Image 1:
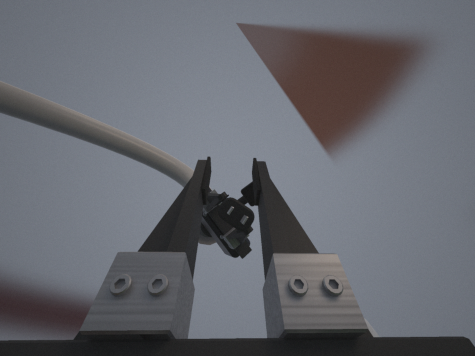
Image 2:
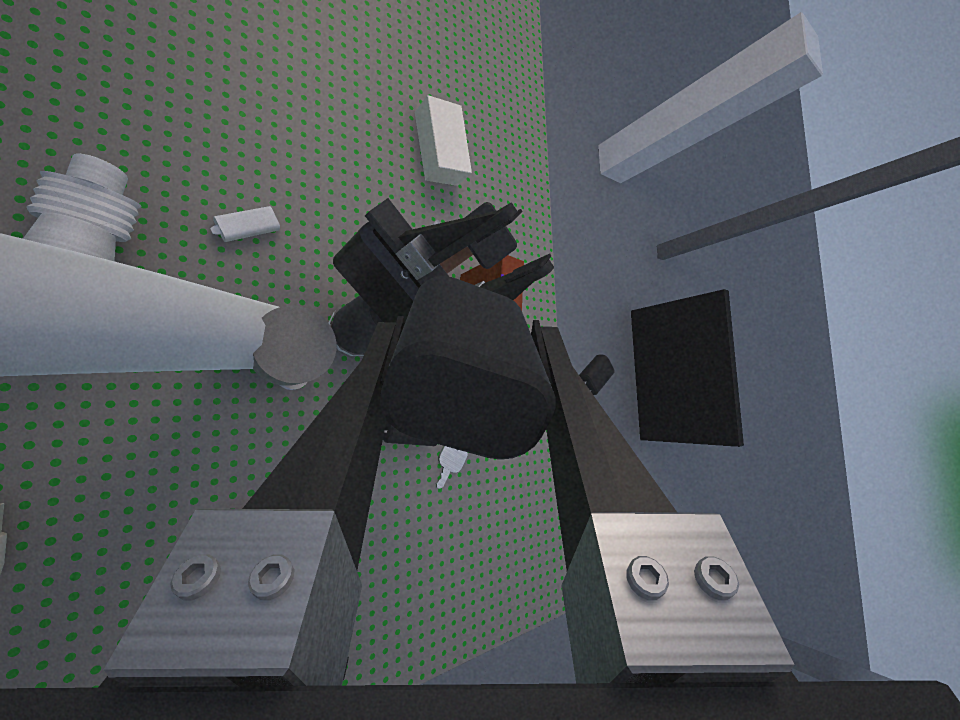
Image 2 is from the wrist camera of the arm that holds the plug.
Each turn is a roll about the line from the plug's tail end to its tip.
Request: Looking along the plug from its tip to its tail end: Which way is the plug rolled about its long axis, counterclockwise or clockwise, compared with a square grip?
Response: Counterclockwise
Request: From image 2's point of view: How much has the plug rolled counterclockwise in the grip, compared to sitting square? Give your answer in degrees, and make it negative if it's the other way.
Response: -18.8
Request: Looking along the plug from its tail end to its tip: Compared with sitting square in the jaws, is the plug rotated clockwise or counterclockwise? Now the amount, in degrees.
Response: 18.8 deg clockwise
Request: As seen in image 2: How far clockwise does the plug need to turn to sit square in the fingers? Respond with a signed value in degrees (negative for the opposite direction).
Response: -18.8
